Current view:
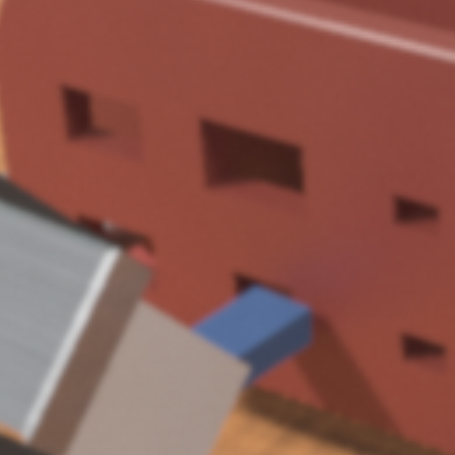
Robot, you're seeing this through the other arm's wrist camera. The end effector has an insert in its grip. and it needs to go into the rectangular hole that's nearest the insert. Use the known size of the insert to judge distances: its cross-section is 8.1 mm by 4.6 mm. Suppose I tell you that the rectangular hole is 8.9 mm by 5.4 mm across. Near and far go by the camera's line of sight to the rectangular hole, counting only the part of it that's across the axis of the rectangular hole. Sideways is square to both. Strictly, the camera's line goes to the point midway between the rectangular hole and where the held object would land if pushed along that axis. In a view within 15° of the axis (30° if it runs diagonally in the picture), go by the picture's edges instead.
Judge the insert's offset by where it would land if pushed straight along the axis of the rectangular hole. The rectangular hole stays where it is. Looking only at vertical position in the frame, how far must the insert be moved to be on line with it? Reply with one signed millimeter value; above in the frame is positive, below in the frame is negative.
+3 mm
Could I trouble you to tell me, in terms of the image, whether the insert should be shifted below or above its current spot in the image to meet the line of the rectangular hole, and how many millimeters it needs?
Above, 3 mm
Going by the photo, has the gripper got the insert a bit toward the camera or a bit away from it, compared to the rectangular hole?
A bit toward the camera, 3 mm.
